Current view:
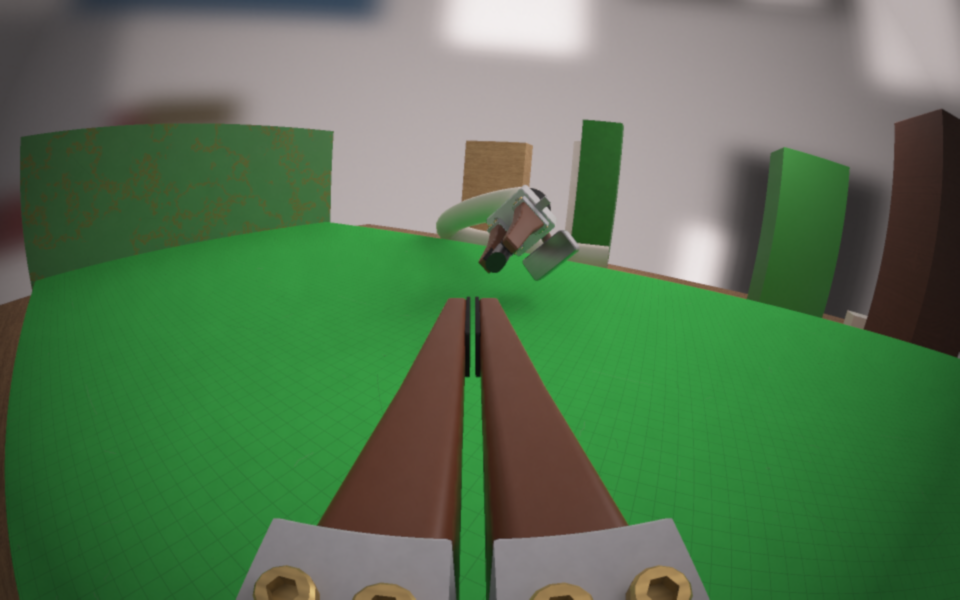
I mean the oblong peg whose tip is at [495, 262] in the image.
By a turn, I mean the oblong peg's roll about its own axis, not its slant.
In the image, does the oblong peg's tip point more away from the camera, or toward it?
toward

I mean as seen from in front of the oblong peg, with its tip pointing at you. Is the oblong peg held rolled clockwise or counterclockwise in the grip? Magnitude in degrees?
counterclockwise, 8 degrees

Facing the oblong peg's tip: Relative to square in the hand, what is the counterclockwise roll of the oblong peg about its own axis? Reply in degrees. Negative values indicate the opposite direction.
8
